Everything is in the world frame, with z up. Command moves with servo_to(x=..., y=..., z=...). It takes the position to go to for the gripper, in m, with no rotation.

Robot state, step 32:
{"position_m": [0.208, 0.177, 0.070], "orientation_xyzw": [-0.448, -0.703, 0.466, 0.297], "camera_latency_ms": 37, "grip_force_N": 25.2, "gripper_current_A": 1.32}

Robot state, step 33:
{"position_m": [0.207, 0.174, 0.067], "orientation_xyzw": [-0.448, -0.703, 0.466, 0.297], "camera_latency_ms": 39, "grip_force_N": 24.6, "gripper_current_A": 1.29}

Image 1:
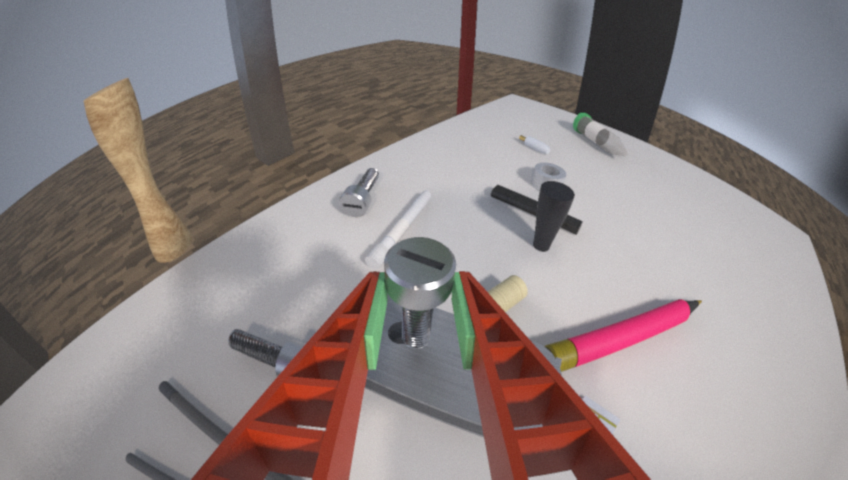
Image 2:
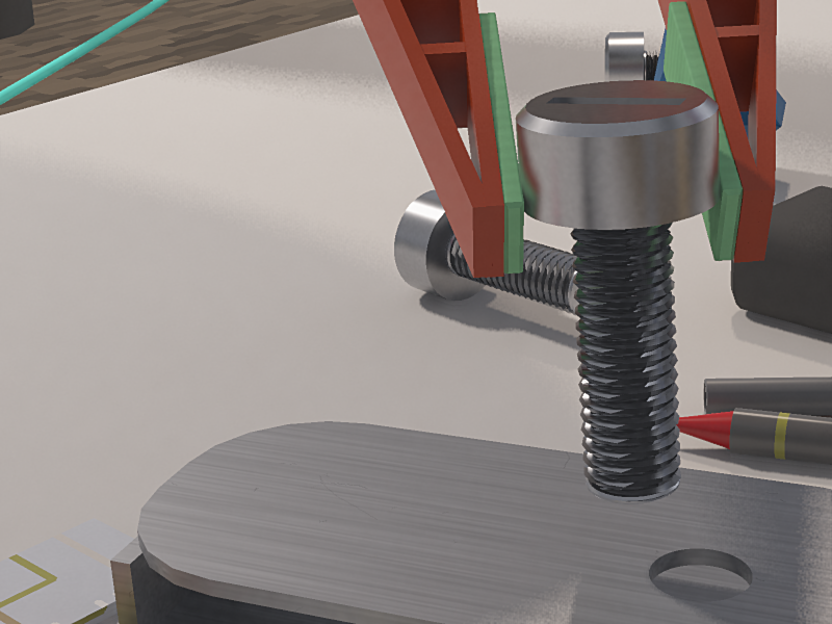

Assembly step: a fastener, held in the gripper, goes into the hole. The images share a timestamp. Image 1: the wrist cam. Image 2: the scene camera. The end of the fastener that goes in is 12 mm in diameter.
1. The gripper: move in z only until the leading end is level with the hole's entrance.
servo_to(x=0.207, y=0.174, z=0.058)
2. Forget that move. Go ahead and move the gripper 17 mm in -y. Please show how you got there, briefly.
Now at [0.207, 0.174, 0.067]
Move by [0.000, -0.017, 0.000]
x: 0.207 + 0.000 = 0.207
y: 0.174 - 0.017 = 0.157
z: 0.067 + 0.000 = 0.067
Final answer: servo_to(x=0.207, y=0.157, z=0.067)
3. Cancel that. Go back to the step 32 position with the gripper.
servo_to(x=0.208, y=0.177, z=0.070)
